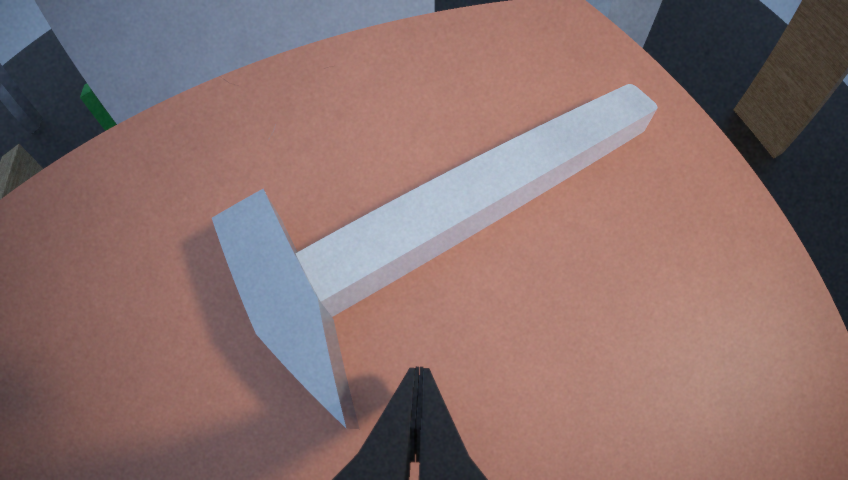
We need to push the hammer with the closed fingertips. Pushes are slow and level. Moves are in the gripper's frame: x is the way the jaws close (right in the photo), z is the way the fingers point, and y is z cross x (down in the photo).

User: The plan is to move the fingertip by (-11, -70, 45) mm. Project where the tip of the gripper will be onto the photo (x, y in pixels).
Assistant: (397, 181)

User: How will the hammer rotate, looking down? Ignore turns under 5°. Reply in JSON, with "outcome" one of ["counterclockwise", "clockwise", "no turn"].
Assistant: {"outcome": "counterclockwise"}

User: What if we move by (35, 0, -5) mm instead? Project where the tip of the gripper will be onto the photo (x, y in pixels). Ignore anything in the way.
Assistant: (521, 384)
